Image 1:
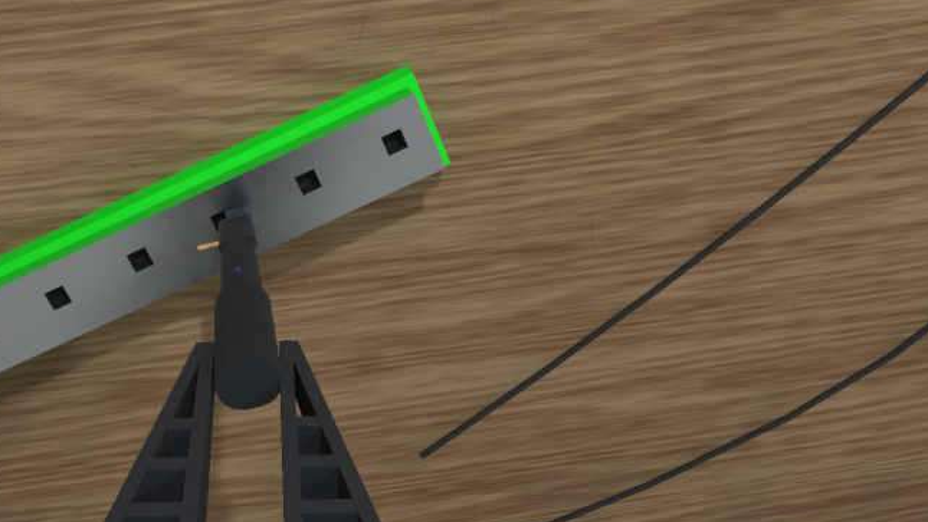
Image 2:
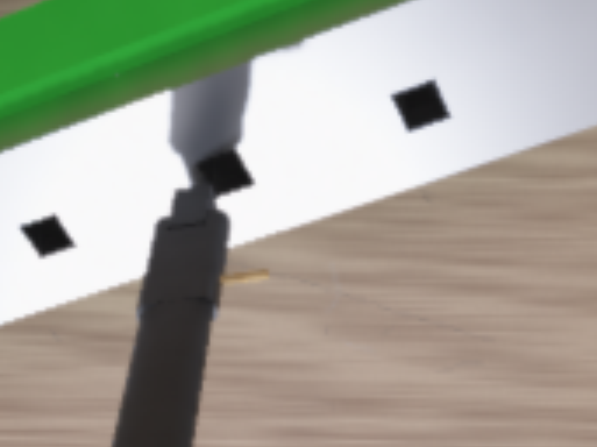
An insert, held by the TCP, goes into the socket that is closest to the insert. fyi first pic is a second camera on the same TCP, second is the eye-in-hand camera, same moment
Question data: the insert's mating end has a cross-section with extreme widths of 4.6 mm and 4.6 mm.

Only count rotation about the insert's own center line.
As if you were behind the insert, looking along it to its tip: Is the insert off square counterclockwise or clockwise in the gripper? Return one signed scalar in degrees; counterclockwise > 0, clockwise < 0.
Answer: 11.8
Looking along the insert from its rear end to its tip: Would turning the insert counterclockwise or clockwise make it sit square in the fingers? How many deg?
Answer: Clockwise, 11.8°
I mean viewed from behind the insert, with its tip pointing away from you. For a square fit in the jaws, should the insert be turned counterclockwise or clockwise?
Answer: Clockwise
